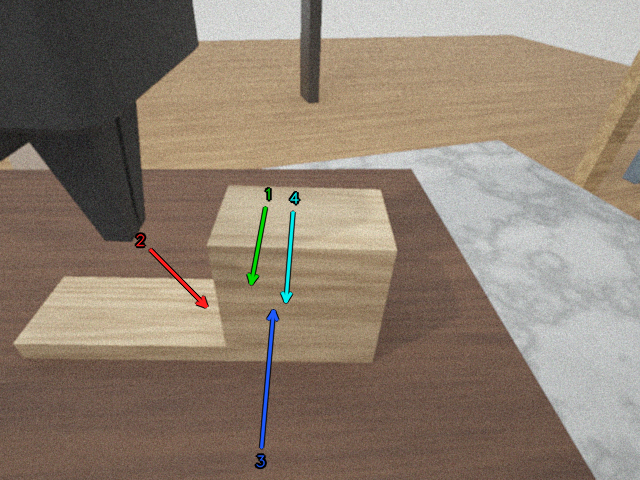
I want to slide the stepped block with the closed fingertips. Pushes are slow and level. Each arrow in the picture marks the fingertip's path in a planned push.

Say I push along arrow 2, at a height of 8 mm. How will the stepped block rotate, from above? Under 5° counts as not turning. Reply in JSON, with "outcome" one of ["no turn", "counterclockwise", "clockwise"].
{"outcome": "counterclockwise"}

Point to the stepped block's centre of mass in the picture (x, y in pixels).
[272, 284]
